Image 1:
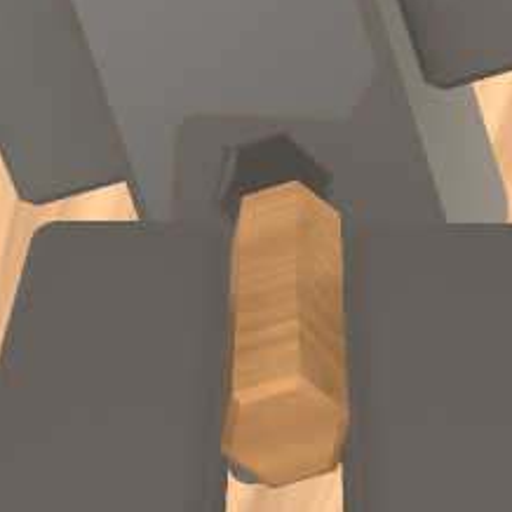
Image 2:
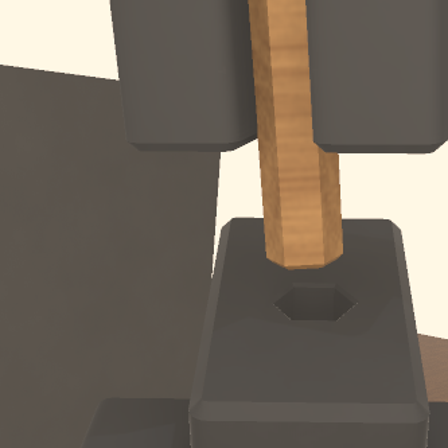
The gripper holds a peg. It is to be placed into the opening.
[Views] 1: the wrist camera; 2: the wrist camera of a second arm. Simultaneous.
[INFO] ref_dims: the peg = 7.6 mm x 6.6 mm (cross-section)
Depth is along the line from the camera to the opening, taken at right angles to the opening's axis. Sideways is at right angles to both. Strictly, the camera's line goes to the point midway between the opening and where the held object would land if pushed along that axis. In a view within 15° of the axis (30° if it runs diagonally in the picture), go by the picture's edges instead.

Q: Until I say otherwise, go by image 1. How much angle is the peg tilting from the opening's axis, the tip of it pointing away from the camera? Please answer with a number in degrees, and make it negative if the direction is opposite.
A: -5
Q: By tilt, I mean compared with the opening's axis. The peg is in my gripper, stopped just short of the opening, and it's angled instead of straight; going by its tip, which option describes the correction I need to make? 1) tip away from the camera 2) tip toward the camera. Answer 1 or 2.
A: 1
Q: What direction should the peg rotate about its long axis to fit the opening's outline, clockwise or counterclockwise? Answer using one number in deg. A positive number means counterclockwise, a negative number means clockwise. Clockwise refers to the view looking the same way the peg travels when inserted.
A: 0
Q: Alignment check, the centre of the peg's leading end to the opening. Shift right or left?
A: Left
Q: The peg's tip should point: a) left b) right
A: b
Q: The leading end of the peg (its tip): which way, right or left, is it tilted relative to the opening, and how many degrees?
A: Left, 9°
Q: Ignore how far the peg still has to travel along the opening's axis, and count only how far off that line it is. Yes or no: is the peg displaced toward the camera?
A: No
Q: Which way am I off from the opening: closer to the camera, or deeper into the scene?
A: Deeper into the scene.
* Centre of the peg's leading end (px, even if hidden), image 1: [285, 226]
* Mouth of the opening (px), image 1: [272, 192]
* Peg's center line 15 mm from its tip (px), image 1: [285, 340]
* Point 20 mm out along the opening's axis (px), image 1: [228, 295]
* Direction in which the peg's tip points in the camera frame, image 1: [0.02, -0.40, 0.92]
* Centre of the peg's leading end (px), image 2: [305, 260]
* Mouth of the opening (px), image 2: [314, 301]
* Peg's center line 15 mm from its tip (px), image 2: [295, 106]
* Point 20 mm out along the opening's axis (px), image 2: [316, 104]
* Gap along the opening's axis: 4 mm
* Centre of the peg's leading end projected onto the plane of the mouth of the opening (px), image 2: [304, 293]
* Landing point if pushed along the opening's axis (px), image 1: [292, 209]
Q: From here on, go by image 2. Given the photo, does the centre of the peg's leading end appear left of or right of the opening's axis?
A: Left
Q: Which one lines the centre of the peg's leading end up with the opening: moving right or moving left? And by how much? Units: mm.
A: 1 mm right
